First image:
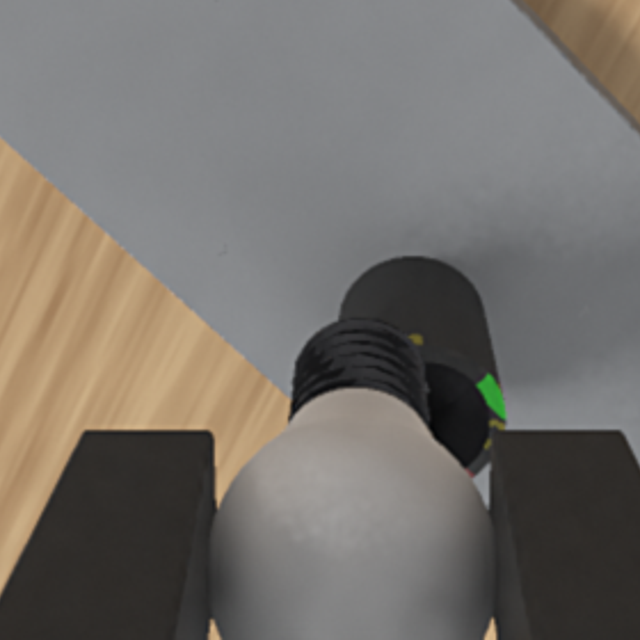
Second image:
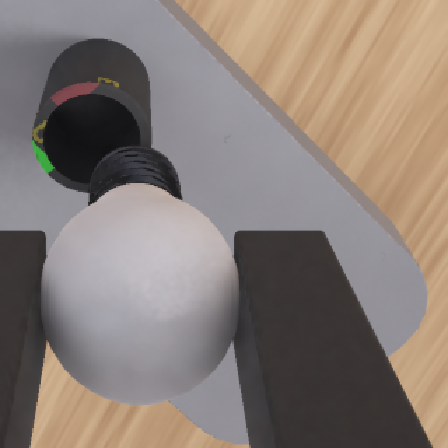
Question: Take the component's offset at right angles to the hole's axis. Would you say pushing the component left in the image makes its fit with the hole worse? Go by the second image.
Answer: No
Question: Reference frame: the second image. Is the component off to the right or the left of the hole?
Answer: It's off to the right.
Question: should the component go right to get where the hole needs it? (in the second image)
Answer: no
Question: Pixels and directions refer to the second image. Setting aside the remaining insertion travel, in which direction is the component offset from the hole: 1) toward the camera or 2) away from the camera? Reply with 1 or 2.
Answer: 2
